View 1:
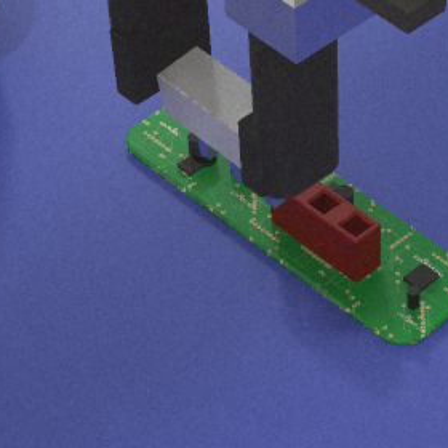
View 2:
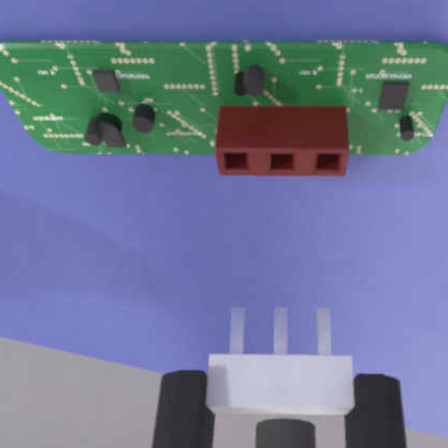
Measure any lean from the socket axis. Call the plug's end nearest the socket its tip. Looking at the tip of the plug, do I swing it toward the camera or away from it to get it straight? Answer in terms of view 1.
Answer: Toward
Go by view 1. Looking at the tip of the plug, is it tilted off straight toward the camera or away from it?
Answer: Away
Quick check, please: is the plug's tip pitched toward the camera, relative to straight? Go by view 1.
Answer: No
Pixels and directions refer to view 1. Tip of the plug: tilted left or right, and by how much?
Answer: Right by 4°
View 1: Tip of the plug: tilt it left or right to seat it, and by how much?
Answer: Left by 4°
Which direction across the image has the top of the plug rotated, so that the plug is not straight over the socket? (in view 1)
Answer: Left
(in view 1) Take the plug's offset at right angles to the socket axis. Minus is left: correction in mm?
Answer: 20.8 mm
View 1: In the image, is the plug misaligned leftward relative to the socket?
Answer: Yes
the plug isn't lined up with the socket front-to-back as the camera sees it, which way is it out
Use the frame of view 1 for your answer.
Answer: forward, toward the camera
